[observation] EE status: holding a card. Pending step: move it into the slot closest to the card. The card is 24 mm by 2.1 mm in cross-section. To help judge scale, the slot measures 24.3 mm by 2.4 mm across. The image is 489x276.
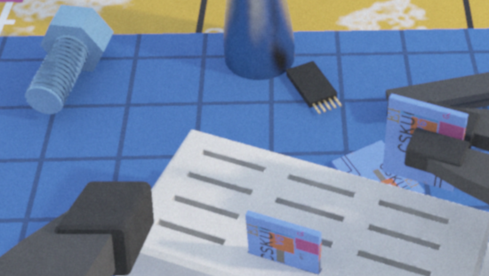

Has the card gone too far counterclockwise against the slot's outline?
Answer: No

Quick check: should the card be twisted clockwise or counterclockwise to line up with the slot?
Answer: counterclockwise

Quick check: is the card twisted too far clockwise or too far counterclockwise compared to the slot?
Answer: clockwise

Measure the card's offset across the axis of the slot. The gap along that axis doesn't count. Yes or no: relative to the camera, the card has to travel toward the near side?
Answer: Yes

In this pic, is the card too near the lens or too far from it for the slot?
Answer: Too far

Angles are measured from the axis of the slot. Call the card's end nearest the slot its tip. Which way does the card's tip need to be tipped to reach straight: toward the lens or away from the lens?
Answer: Away from the lens, by 3°.

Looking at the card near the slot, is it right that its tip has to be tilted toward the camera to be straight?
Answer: No
